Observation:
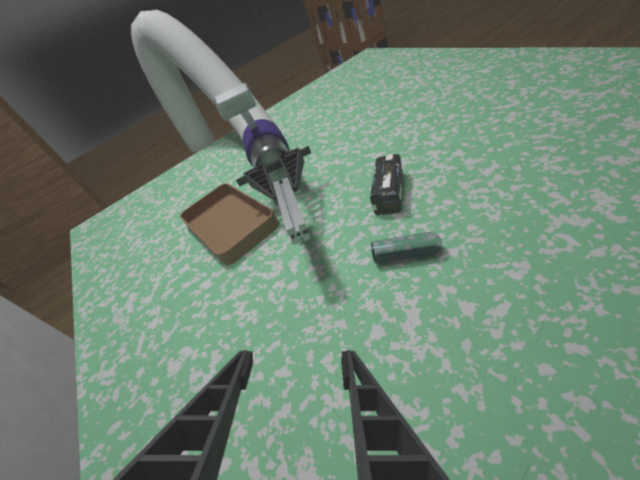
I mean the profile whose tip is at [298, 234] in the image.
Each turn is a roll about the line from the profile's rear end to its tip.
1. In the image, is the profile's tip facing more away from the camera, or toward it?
Toward
